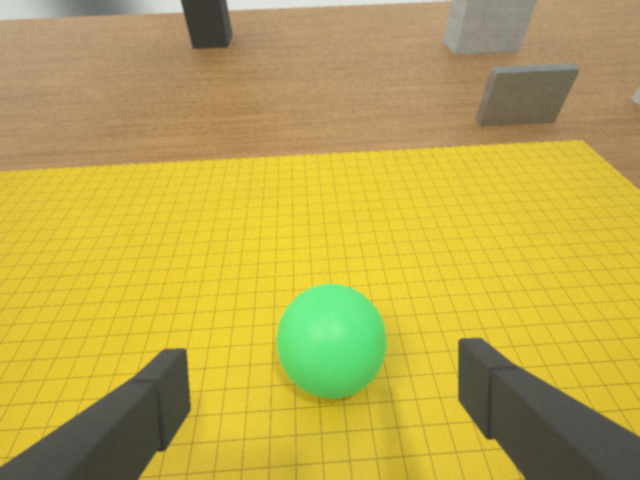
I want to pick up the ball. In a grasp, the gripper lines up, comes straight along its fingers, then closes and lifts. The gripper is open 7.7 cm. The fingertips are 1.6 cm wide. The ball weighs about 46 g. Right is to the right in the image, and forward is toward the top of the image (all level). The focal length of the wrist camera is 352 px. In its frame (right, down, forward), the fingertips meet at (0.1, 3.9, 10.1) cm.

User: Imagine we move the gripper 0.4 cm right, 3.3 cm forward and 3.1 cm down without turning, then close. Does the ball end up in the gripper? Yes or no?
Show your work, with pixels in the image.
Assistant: Open fingertips: (241, 331) and (426, 324)
Their height above the table: 5.1 cm
Way in: clear.
The fingers overlap it by 0.4 cm from their tips.
They meet a corner or a slope.
That's too steep for friction to hold.
Answer: No
